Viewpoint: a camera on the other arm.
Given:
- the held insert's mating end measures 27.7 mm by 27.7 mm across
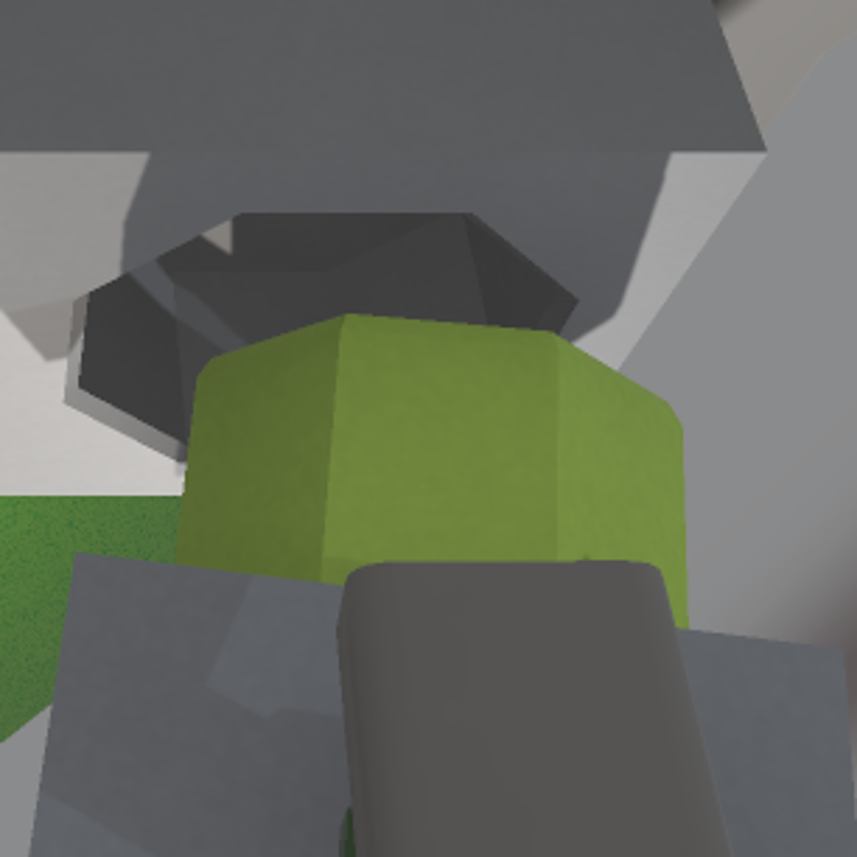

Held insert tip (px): (422, 414)
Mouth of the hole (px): (307, 354)
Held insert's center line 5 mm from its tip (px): (419, 489)
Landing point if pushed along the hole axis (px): (411, 352)
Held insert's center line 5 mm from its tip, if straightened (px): (436, 486)
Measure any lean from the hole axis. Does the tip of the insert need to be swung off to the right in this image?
No.
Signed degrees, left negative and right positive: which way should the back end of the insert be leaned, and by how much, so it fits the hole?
+11.8°
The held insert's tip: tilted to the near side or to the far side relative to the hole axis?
Near side
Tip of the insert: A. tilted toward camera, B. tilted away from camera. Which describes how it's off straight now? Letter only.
A
